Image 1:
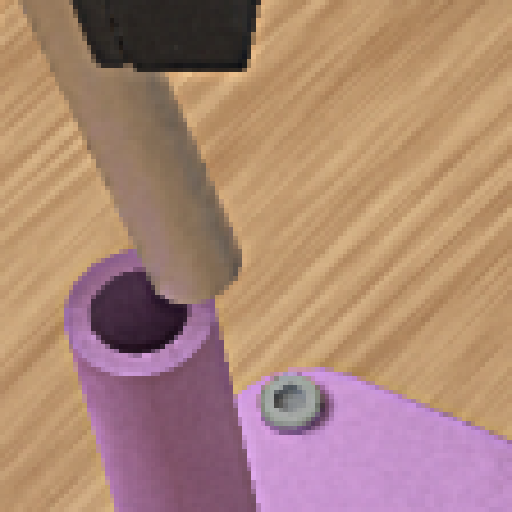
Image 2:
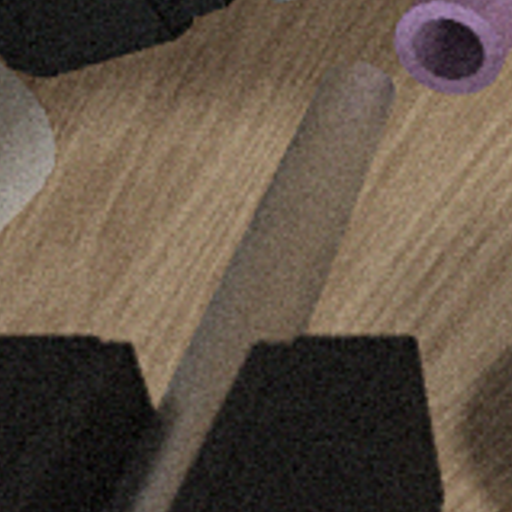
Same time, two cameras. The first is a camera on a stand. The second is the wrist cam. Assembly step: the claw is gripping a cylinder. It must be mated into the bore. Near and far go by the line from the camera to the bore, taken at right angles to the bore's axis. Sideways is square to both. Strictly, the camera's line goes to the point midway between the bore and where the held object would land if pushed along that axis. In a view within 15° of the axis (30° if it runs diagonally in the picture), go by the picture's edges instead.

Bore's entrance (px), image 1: (139, 312)
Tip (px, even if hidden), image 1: (197, 268)
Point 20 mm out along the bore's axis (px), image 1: (99, 149)
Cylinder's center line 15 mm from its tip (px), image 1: (137, 135)
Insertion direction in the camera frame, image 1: [0.03, 0.47, 0.88]
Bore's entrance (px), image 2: (448, 49)
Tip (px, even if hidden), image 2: (360, 88)
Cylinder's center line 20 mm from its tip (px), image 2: (278, 271)
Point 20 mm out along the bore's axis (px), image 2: (354, 200)
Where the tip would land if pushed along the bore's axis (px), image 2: (395, 39)
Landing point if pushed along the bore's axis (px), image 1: (210, 327)
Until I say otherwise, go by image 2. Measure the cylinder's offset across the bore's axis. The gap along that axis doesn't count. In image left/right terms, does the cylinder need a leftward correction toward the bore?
No
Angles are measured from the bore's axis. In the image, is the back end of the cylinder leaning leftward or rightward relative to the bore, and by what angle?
Rightward, 8°
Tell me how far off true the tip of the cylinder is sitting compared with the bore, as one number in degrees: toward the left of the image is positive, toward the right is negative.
8°
